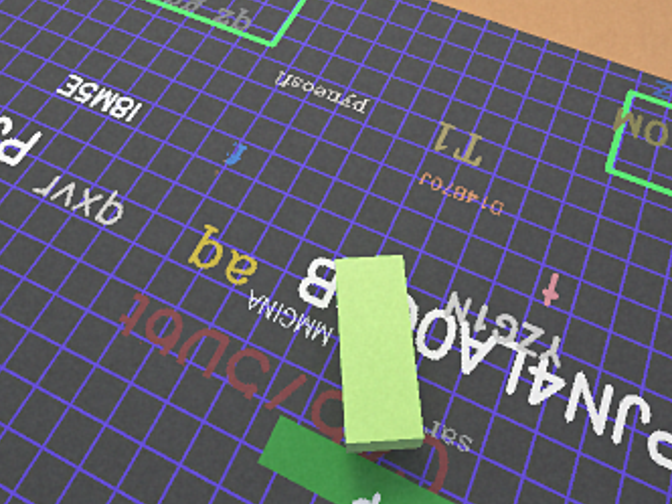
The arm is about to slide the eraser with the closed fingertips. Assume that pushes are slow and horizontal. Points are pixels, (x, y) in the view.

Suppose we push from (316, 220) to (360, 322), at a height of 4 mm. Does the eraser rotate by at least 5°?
No.

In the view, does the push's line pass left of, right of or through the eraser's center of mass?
Through it

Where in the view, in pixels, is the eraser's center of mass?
(375, 348)
